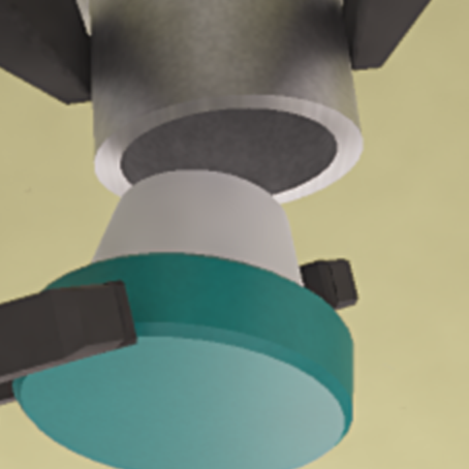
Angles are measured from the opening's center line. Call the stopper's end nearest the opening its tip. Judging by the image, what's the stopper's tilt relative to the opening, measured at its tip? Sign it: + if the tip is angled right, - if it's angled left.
8.5°
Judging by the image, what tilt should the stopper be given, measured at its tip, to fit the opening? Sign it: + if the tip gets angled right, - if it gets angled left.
-8.5°
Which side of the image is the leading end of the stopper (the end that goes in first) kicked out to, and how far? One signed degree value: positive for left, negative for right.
-8.5°
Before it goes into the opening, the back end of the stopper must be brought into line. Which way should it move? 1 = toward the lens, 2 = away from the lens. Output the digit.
2
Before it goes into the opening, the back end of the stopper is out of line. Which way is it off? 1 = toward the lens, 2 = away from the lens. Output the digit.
1
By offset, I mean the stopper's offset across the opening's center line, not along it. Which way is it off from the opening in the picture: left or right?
Left
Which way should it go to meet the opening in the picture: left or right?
Right
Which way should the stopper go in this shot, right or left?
It should go right.
